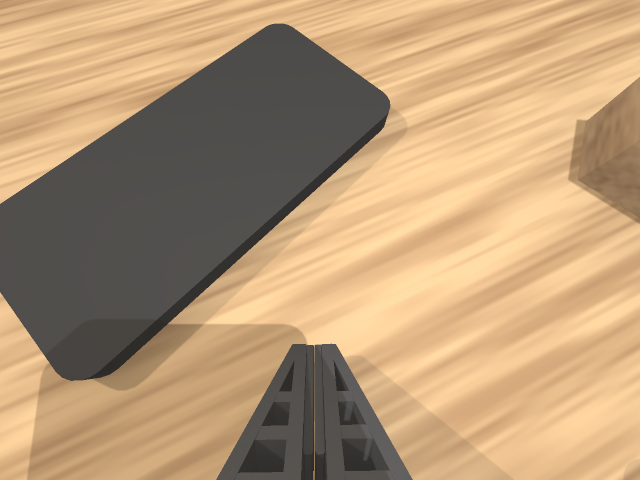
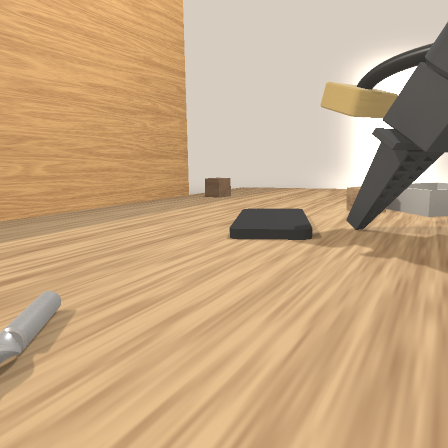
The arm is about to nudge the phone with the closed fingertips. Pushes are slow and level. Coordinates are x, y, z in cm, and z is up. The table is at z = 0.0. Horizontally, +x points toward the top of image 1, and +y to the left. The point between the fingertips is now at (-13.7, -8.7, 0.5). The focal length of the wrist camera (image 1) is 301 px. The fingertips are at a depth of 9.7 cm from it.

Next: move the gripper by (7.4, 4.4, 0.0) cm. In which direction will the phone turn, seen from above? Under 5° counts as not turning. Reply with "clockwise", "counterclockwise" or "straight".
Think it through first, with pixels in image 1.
The push goes from (314, 362) to (206, 163).
In image 1, it goes mostly up.
The center of mass is at (204, 168).
The push's line passes through the center of mass.
Pushing up, through the center of mass, slides it with almost no turn.
Answer: straight

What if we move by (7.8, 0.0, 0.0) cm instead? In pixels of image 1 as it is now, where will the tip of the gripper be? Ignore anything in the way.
(315, 156)
